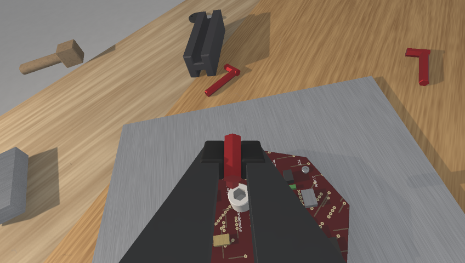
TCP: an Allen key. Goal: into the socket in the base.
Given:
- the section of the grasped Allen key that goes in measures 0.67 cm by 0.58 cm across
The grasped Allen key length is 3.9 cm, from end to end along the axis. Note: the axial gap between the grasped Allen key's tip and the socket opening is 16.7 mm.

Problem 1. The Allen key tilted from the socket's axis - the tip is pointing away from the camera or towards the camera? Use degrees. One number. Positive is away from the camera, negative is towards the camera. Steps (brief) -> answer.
Tip at (232, 182)
30 mm back along its center line: (232, 153)
If it were straight, that would be at (218, 147)
The difference has a component of 9.7 px towards the camera
At about 2.12 px/mm, that's 9.7 / 2.12 = 4.6 mm
Its top leans asin(4.6 / 30) = 9° that way, so its tip points away from the camera
Answer: 9
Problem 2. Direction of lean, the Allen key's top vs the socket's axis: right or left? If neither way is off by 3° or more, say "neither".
Right
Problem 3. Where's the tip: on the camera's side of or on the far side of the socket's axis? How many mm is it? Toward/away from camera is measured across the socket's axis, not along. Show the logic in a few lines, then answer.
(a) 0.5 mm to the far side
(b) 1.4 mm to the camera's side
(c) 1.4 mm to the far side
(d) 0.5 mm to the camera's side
Tip at (232, 182), socket at (239, 194)
Gap along the axis ≈ 16.7 mm
Pushed straight in, it lands at (238, 197)
Its miss has a component of 2.5 px towards the camera
Scale that way ≈ 1.76 px/mm
Offset = 2.5 / 1.76 = 1.4 mm
Answer: b
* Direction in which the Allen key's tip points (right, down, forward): [0.00, 0.54, 0.84]
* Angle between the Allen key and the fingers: 52°
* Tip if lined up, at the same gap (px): (233, 179)
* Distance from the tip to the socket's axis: 1.9 mm
